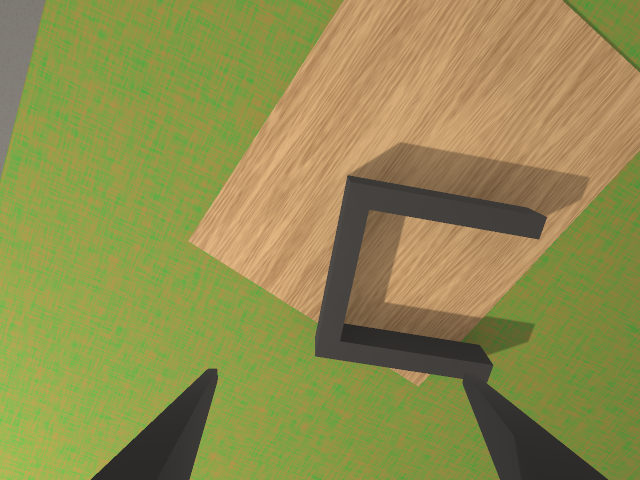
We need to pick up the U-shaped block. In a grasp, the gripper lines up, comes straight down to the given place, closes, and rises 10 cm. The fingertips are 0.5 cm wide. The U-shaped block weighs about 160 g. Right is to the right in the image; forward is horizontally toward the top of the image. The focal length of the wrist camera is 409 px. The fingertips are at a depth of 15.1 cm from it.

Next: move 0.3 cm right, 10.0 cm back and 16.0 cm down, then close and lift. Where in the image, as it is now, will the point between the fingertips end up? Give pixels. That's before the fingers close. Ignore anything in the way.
(332, 357)

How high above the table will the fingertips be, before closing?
1.2 cm

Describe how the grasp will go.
A finger hits the U-shaped block on the way in.
